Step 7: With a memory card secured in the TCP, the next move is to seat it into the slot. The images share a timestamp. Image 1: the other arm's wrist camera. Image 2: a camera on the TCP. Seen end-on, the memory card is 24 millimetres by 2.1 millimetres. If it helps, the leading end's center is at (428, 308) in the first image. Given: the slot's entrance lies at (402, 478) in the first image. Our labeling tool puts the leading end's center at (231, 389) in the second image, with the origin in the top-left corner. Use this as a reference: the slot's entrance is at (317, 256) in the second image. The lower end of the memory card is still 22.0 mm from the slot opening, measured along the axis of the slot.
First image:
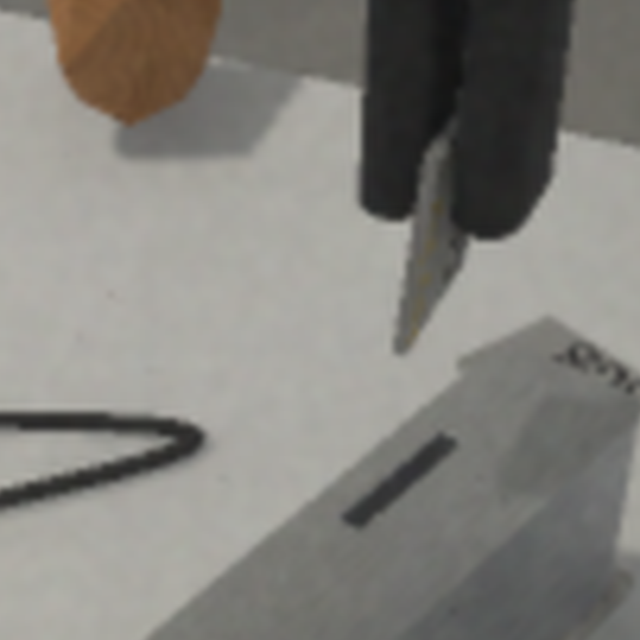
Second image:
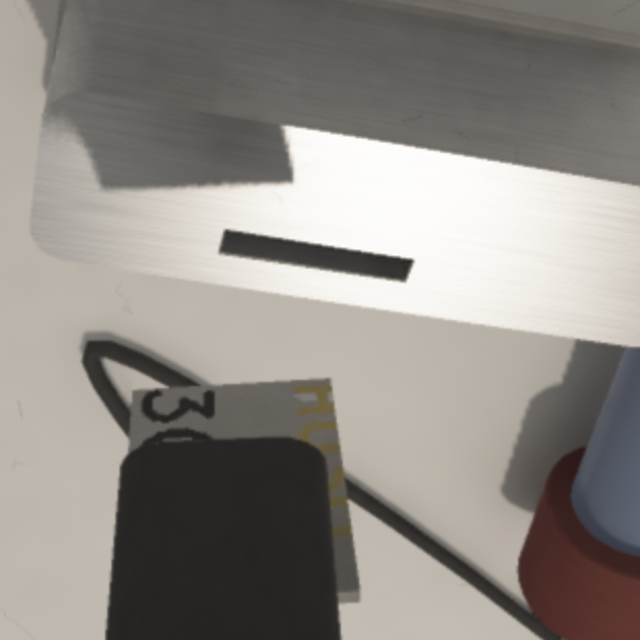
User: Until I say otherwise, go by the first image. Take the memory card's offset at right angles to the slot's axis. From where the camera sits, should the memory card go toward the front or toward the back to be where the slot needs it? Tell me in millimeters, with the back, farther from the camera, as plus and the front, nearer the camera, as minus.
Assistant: -11.6 mm
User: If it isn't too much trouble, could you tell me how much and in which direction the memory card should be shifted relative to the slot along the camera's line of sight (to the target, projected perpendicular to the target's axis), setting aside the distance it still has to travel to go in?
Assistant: 11.6 mm toward the camera
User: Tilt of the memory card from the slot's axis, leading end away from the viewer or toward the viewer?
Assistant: away
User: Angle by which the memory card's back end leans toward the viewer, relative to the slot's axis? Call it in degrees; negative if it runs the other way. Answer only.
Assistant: 3
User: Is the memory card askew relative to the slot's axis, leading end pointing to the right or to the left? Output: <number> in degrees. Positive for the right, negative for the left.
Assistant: -5
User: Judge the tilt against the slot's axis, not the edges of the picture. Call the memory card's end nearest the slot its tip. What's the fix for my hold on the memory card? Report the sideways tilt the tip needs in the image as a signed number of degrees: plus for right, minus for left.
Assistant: 5°
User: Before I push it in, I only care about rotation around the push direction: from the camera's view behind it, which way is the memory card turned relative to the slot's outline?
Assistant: Counterclockwise
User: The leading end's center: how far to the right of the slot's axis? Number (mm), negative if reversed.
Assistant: 1.9
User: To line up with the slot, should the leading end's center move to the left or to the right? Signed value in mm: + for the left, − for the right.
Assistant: 1.9
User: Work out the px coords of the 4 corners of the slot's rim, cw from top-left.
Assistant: (338, 517), (441, 430), (463, 440), (360, 528)
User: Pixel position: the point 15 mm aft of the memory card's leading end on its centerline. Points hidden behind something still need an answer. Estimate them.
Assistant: (444, 220)
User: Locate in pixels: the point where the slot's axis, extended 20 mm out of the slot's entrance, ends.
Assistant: (410, 366)
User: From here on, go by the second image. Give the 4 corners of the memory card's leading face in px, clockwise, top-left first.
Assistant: (132, 388), (330, 376), (330, 389), (134, 401)
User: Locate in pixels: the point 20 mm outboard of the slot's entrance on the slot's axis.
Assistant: (326, 363)
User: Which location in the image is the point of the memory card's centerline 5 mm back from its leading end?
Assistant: (232, 417)
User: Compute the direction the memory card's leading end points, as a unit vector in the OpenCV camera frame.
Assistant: [-0.02, -0.60, 0.80]
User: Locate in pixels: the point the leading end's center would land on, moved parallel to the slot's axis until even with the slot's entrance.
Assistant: (231, 270)
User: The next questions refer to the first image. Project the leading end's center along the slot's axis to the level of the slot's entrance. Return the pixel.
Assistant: (418, 430)
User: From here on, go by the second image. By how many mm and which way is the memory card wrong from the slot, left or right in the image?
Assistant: 11.6 mm left
